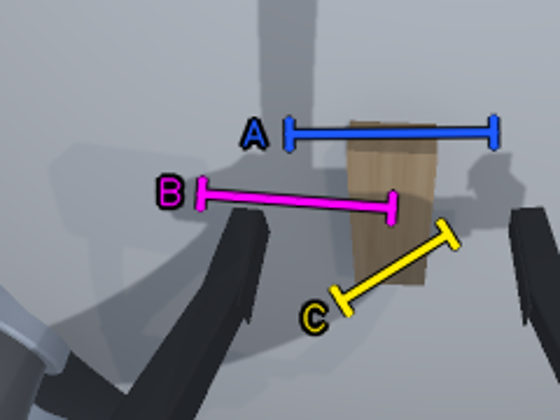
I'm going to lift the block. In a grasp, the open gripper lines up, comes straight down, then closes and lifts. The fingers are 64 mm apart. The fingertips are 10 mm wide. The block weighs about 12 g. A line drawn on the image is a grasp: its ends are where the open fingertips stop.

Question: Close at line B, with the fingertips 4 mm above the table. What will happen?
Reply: A finger hits the block on the way in.
